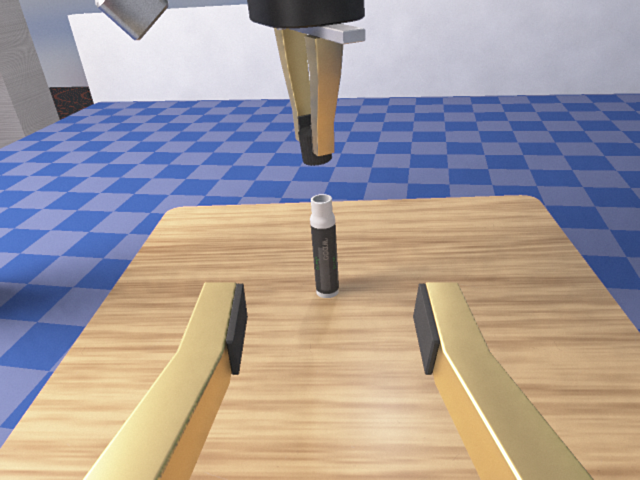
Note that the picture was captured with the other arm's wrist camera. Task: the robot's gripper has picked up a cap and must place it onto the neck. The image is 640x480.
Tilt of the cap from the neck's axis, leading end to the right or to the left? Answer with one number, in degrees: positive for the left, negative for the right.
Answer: -4
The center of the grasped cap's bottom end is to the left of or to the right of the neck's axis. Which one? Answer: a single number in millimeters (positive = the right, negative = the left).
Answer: -0.7
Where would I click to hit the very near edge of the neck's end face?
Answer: [321, 203]
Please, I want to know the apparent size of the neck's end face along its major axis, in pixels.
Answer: 21
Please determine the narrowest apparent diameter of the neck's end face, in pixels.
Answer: 9
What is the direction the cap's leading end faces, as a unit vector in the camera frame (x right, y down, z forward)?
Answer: [0.14, 0.83, 0.55]
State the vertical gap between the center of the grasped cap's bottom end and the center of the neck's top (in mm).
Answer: 29.6
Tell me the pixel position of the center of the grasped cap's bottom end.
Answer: [317, 159]
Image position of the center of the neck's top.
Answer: [321, 198]
